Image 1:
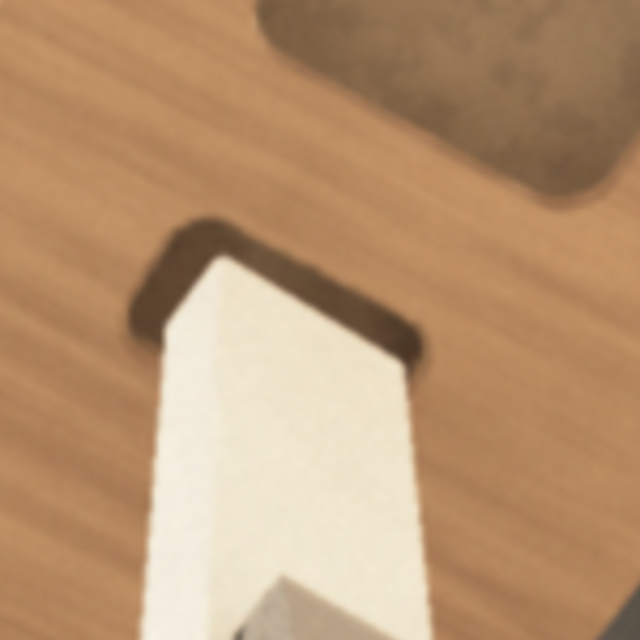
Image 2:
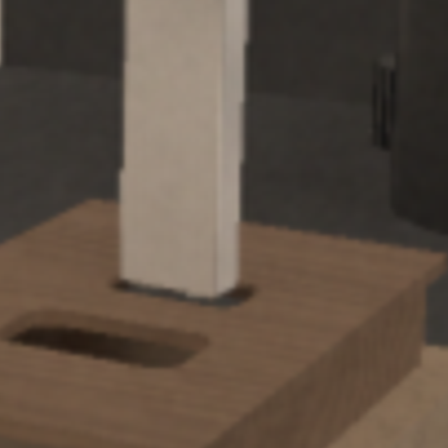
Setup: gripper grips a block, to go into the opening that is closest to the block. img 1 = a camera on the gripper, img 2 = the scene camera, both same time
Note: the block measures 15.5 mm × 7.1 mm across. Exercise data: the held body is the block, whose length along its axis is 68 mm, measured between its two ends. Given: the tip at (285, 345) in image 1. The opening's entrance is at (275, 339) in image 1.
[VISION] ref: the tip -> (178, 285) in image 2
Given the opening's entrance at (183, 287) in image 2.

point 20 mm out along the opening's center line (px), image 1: (275, 491)
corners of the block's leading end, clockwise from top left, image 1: (222, 261), (395, 365), (346, 427), (175, 325)
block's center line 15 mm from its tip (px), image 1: (287, 456)
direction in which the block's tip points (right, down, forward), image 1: [0.00, -0.40, 0.92]
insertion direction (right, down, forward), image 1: [0.01, -0.40, 0.91]
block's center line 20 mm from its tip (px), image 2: (182, 148)
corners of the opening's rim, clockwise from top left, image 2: (104, 286), (138, 266), (262, 287), (230, 308)
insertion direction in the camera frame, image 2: [-0.04, 0.95, 0.31]
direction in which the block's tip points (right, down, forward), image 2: [-0.04, 0.95, 0.31]
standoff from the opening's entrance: 0.2 mm
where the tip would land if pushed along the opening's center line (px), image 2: (178, 286)
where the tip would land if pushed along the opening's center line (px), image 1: (285, 344)
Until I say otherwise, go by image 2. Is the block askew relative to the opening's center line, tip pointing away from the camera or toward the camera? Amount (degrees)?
away, 0.2°
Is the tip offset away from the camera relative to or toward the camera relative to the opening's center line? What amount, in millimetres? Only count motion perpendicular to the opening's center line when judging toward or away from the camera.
away, 0.3 mm
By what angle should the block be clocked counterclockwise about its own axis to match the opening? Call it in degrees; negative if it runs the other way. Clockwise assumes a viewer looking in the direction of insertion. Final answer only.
3.5
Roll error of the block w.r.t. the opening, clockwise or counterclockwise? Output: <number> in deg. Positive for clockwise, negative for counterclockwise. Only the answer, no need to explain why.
3.5
